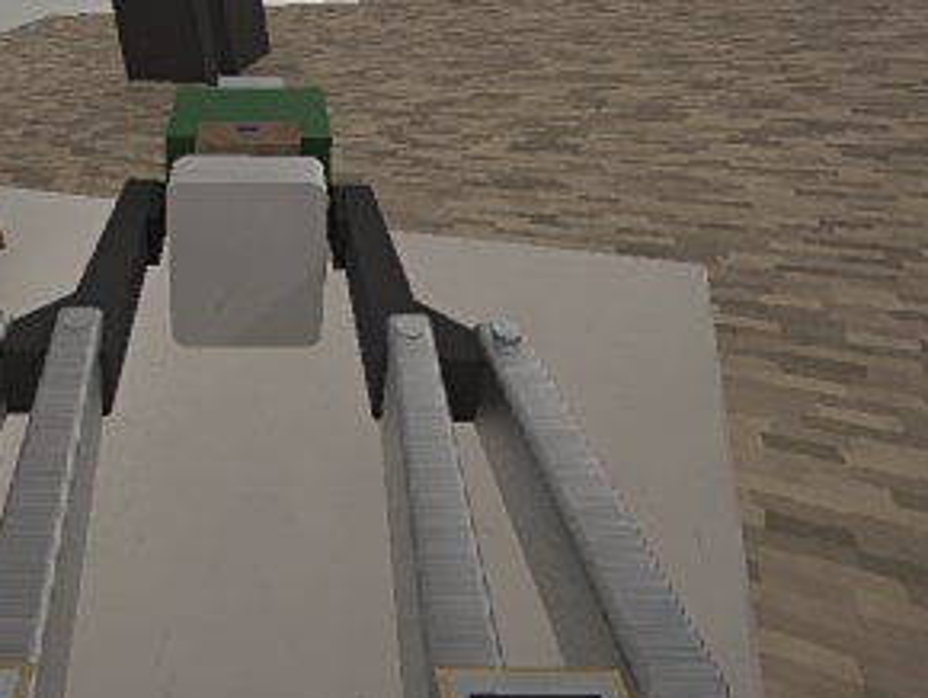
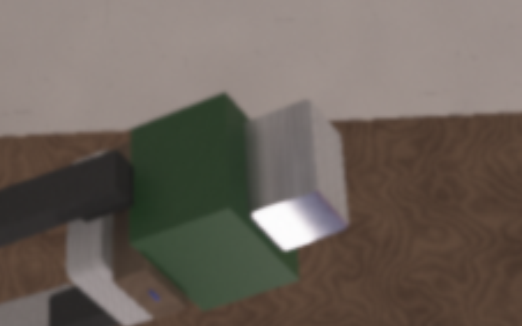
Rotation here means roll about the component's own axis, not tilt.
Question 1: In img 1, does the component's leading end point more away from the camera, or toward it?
away
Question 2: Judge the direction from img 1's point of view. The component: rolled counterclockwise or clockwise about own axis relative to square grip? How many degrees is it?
counterclockwise, 1.5°
